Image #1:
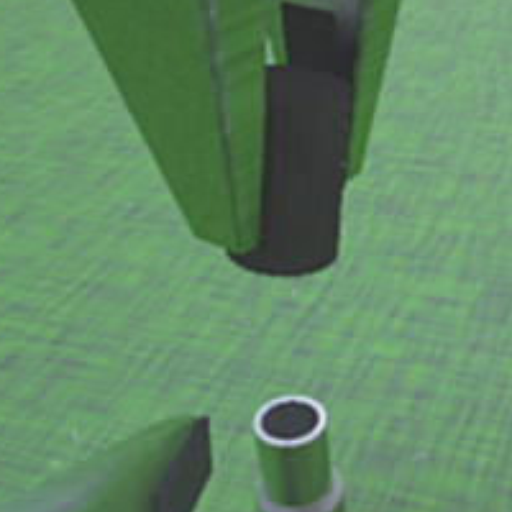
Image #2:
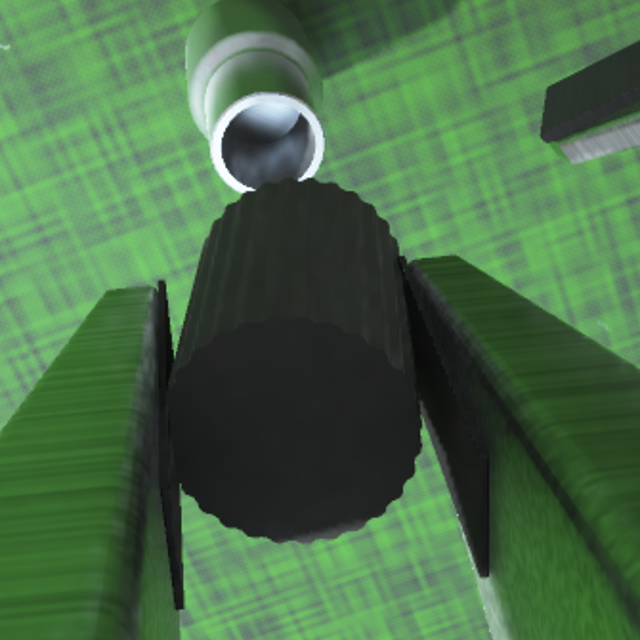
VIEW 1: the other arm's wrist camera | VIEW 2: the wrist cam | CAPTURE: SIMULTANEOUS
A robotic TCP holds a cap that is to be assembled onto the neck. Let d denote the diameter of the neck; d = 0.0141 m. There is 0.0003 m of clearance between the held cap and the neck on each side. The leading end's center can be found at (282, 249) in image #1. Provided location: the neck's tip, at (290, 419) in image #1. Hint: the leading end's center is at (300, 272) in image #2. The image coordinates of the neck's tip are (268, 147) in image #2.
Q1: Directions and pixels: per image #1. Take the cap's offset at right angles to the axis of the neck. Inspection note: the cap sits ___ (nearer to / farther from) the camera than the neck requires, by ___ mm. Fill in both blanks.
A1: Nearer to, 2.0 mm

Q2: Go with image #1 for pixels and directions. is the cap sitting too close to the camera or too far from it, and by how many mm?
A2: too close to the camera, 2.0 mm

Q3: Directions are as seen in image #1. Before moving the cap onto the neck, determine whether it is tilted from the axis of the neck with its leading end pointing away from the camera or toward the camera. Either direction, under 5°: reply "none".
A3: none

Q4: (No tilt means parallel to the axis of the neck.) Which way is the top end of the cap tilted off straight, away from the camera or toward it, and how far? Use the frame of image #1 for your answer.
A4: Away from the camera, 3 degrees

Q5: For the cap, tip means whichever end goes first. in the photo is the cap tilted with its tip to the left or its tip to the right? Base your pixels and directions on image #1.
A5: left

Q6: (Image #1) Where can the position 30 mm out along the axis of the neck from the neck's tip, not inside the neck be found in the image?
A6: (272, 289)

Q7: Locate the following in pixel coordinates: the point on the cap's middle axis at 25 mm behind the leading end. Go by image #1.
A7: (286, 98)

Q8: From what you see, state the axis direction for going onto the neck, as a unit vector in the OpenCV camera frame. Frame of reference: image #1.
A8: [0.03, 0.78, 0.63]

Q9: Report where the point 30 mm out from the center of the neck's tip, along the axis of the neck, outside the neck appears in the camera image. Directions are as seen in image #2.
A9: (294, 258)

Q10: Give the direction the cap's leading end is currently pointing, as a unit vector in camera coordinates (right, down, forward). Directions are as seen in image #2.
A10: [0.08, -0.34, 0.94]

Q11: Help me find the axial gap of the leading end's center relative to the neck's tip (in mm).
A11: 38.9 mm

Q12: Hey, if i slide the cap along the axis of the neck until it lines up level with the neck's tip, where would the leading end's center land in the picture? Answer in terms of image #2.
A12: (264, 123)

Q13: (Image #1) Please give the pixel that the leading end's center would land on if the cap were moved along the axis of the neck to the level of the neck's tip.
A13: (303, 425)

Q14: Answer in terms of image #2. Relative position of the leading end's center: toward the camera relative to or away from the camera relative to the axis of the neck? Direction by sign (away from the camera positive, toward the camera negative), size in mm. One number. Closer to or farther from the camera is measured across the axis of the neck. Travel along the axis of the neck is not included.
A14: -3.1

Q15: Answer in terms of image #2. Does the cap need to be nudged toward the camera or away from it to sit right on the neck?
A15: Away from it
